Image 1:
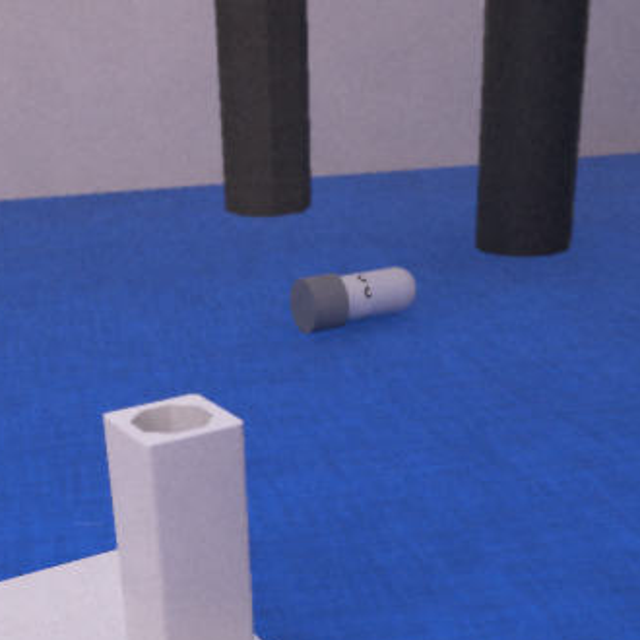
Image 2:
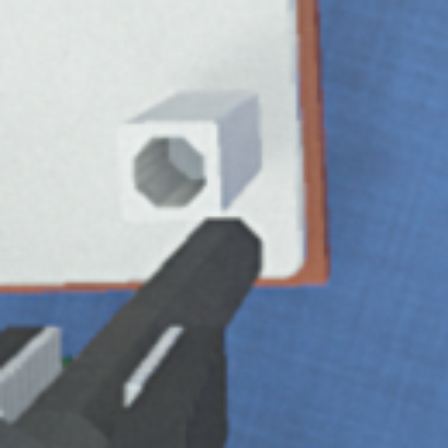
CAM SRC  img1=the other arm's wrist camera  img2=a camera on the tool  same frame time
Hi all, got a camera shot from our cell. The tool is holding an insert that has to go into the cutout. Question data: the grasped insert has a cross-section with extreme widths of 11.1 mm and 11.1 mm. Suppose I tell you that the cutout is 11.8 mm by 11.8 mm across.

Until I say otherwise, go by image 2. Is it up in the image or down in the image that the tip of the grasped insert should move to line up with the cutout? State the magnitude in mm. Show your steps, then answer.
Tip at (224, 254), cutout at (169, 172)
Gap along the axis ≈ 29.8 mm
Pushed straight in, it lands at (256, 212)
Its miss has a component of 40.6 px down in the image
Scale that way ≈ 6.04 px/mm
Offset = 40.6 / 6.04 = 6.7 mm
Final answer: 6.7 mm up
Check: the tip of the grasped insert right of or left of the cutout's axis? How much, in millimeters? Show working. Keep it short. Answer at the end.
Tip at (224, 254), cutout at (169, 172)
Gap along the axis ≈ 29.8 mm
Pushed straight in, it lands at (256, 212)
Its miss has a component of 86.1 px right
Scale that way ≈ 6.14 px/mm
Offset = 86.1 / 6.14 = 14.0 mm
Final answer: 14.0 mm right
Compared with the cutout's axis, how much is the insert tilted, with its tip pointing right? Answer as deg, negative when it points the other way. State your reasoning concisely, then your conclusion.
Tip at (224, 254)
50 mm back along its center line: (143, 359)
If it were straight, that would be at (143, 359)
The difference has a component of 0.0 px left
At about 9.2 px/mm, that's 0.0 / 9.2 = 0.0 mm
Its rear end leans asin(0.0 / 50) = 0° that way
Final answer: 0
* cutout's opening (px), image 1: (172, 418)
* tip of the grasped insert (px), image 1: (268, 208)
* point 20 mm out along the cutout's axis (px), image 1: (161, 285)
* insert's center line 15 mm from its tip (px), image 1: (264, 92)
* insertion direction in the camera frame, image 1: [0.04, 0.88, 0.47]
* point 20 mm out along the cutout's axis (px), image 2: (140, 195)
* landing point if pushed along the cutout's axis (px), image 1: (275, 413)
